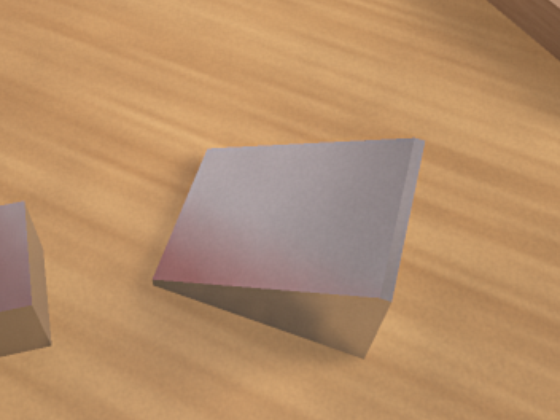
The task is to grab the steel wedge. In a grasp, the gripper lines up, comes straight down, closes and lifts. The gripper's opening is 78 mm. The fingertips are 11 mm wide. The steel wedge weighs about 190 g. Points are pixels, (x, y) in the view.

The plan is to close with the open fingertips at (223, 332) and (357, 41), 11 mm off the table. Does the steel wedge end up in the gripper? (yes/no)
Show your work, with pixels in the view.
Way in: clear.
The fingers overlap it by 9 mm from their tips.
Width at the pads: 33 mm
Once gripped, the pads press on it about 5° from head-on.
Weight: about 190 g
Center of mass: (310, 235), 7 mm horizontally from the middle of where it's gripped
The pads can hold that.
Answer: yes
